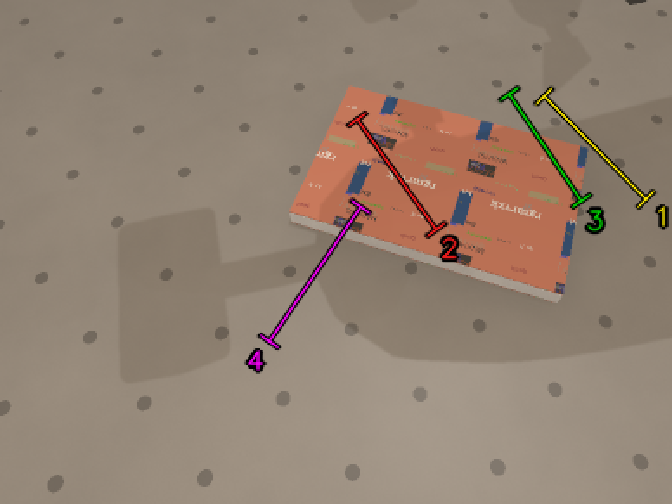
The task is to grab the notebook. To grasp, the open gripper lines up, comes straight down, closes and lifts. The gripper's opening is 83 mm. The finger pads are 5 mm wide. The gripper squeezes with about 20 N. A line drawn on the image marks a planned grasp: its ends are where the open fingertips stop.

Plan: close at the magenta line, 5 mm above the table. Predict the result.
A finger hits the notebook on the way in.
